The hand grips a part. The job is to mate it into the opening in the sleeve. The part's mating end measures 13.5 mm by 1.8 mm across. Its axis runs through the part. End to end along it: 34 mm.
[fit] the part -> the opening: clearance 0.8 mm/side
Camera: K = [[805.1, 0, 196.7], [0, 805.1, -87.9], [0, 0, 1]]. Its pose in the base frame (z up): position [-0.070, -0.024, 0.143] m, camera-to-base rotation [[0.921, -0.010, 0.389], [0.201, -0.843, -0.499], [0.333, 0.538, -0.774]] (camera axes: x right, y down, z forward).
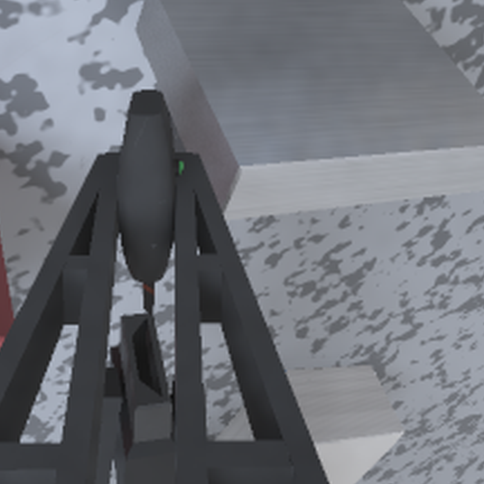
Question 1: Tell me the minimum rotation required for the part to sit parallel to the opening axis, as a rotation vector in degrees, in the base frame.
[11, 1, 1]
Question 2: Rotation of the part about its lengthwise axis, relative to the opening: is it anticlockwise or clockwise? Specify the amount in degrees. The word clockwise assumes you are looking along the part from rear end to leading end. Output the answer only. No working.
10° clockwise
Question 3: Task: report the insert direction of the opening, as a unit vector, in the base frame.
[0.04, -0.96, 0.29]
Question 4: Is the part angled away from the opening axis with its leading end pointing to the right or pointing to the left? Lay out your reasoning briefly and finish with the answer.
Leading end at [149, 294]
30 mm back along its center line: [146, 124]
If it were straight, that would be at [156, 139]
The difference has a component of 10.4 px to the left
At about 6.09 px/mm, that's 10.4 / 6.09 = 1.7 mm
Its rear end leans asin(1.7 / 30) = 3° that way, so its leading end points to the right
=> Right
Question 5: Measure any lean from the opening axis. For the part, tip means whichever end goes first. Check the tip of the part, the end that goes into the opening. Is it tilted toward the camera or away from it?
Toward the camera
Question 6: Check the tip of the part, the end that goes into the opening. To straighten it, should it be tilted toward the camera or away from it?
Away from it
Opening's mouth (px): [144, 356]
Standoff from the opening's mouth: 12.8 mm
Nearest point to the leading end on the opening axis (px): [147, 294]
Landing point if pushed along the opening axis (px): [146, 355]
